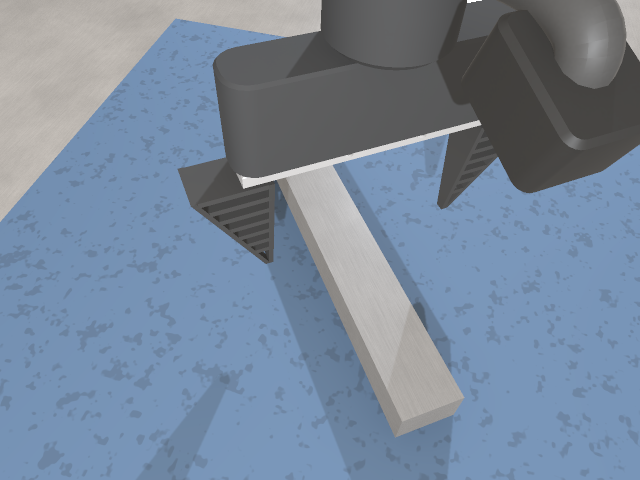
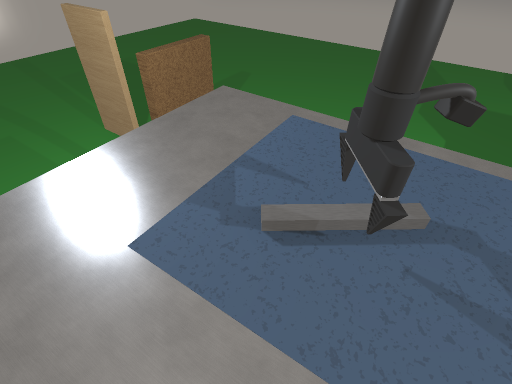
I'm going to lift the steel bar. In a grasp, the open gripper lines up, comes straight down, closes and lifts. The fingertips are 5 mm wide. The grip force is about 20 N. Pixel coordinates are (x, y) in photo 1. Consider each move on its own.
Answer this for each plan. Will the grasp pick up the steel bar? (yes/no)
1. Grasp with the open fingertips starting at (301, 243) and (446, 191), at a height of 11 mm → yes
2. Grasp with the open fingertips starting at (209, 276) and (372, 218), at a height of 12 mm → yes
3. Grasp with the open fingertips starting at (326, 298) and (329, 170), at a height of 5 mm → no
